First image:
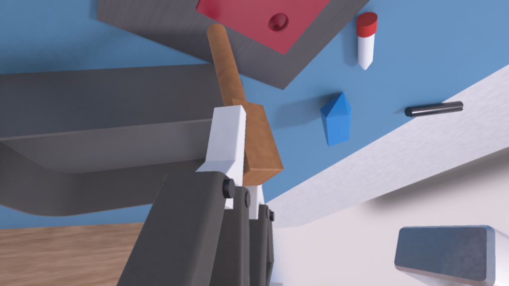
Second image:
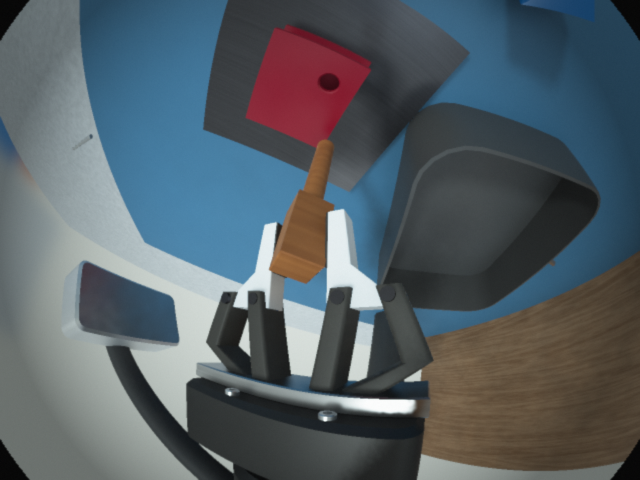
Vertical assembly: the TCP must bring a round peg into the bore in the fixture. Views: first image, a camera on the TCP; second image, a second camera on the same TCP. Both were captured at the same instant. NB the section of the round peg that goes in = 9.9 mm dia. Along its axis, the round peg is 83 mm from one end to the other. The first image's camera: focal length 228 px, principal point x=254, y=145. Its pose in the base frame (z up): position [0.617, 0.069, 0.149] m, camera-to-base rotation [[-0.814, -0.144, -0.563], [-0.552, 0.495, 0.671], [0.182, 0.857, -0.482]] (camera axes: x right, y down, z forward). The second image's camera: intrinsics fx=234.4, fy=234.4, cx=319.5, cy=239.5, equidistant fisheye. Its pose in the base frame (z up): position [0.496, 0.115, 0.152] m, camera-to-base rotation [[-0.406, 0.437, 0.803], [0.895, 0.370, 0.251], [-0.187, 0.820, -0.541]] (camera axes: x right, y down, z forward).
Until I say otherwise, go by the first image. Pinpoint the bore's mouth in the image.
x=278, y=23

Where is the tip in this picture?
x=216, y=31

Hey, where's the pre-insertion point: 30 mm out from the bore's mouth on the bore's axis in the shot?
x=291, y=58

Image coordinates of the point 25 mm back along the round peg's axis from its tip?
x=225, y=65

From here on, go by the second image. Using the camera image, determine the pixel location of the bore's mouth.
x=328, y=83

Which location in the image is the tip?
x=326, y=146

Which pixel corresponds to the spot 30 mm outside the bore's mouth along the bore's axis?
x=317, y=103

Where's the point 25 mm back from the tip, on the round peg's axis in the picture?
x=319, y=169

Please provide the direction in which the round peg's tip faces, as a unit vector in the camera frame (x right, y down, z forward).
[0.15, -0.78, 0.60]

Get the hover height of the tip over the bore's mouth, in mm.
9

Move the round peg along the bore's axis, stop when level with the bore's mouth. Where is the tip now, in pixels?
x=328, y=138

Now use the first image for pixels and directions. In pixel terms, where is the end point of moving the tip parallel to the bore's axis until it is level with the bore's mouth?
x=214, y=21

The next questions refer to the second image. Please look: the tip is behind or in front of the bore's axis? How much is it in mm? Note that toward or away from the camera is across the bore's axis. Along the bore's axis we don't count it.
35 mm behind

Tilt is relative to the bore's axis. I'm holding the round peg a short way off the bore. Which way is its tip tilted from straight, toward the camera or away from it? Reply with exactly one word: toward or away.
away

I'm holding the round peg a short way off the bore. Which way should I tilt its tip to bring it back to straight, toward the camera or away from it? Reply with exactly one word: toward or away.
toward

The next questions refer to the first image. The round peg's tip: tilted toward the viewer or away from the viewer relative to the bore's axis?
toward
